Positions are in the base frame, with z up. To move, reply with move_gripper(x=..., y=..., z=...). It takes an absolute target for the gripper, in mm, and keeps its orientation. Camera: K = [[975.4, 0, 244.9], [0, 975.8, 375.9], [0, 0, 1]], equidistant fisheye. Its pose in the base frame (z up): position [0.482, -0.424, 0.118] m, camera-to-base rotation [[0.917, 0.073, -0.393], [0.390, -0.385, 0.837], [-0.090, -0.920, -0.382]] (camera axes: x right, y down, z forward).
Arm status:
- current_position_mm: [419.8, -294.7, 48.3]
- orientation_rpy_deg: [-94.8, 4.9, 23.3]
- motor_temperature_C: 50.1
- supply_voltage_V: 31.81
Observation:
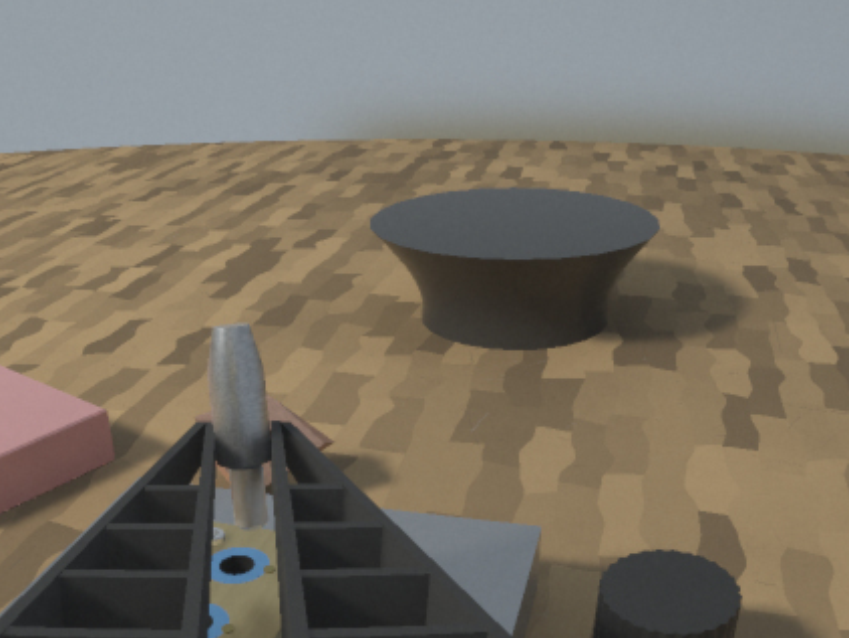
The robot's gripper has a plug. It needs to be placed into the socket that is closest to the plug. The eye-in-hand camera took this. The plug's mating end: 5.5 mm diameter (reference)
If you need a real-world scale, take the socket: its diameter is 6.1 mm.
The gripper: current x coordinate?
419.8
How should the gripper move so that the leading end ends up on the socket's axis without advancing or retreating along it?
move_gripper(x=415.8, y=-293.8, z=48.3)
